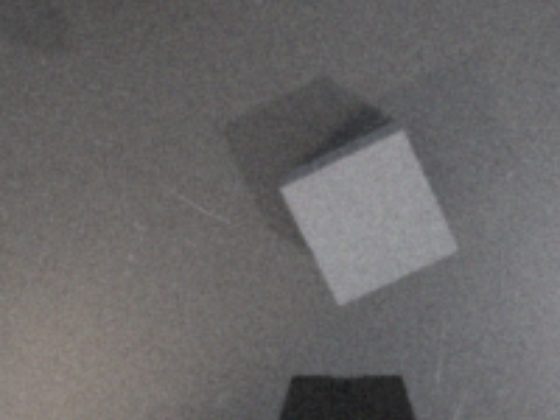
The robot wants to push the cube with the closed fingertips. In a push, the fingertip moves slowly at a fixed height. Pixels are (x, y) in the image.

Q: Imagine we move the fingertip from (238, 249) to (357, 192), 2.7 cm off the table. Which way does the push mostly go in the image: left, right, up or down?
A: right

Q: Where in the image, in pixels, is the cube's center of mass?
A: (368, 207)

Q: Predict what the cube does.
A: It slides, and turns clockwise by about 30° (seen from above).
